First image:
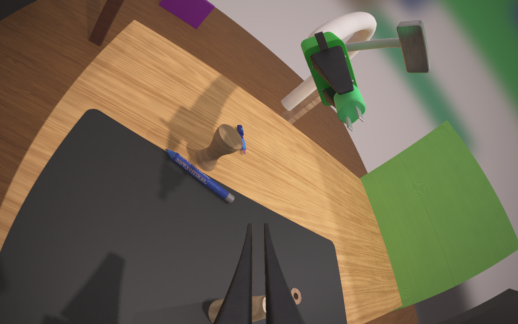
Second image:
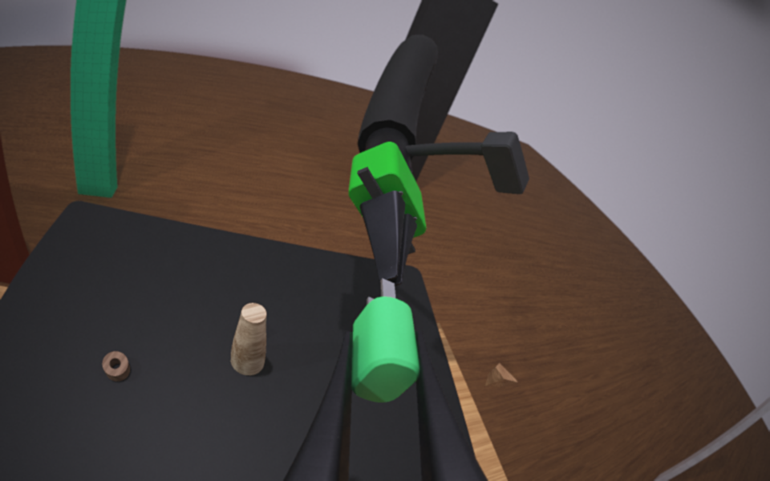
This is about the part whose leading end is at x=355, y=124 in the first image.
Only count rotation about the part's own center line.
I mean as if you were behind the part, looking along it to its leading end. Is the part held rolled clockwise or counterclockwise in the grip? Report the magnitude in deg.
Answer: Clockwise, 31°

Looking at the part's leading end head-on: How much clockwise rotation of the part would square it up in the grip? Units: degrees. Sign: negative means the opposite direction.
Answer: 31

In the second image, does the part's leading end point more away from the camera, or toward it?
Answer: Away

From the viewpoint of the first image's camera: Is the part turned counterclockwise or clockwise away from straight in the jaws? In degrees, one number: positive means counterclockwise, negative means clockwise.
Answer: 31

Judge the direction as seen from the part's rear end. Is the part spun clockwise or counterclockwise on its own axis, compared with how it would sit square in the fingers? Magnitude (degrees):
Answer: Clockwise, 31°
